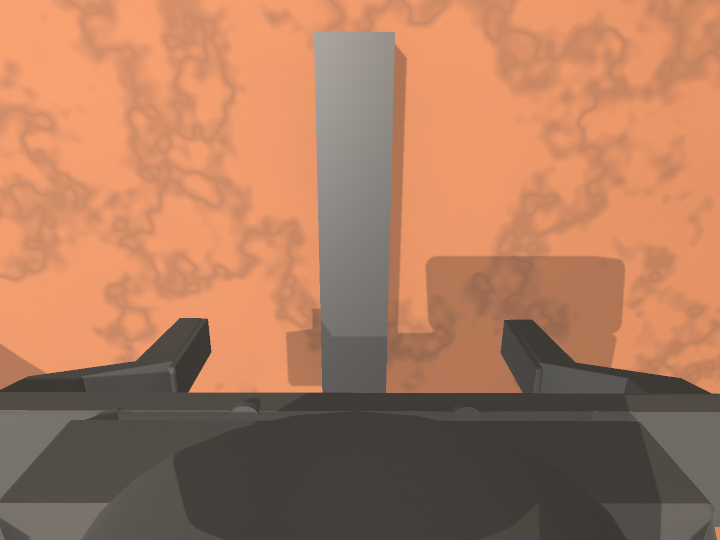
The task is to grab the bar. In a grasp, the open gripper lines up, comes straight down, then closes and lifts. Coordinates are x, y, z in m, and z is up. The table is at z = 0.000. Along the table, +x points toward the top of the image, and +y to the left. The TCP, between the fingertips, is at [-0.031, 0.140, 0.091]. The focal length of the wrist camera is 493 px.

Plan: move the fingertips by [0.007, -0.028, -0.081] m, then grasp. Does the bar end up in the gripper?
No
